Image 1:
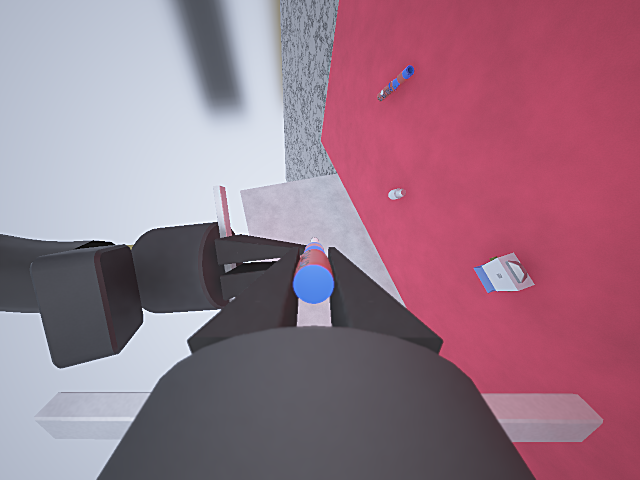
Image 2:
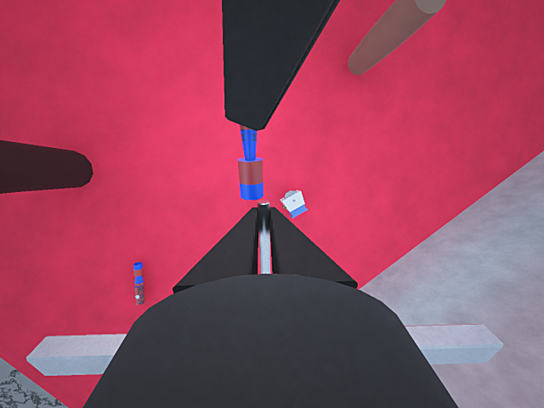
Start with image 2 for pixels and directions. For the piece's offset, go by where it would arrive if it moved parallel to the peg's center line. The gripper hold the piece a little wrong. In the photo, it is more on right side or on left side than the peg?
Left side
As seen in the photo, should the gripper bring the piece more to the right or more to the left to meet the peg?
It should bring it more to the right.
